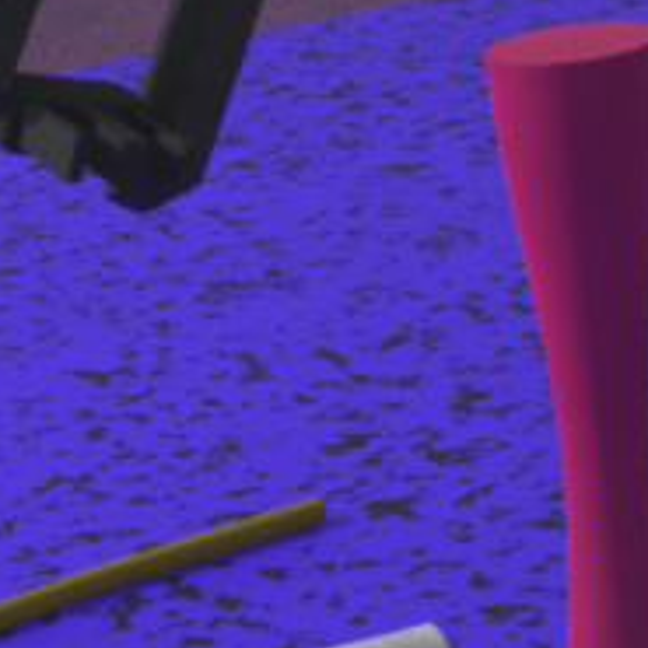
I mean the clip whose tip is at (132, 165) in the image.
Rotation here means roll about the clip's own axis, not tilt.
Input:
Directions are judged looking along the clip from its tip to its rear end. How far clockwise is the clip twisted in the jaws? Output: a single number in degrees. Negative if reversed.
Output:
-16

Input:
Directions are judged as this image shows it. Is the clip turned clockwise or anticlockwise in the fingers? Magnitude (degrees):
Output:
16° anticlockwise

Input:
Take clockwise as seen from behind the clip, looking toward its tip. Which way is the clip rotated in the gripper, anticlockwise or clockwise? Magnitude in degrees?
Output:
16° clockwise

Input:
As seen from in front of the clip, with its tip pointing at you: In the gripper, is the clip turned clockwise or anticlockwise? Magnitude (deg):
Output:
16° anticlockwise
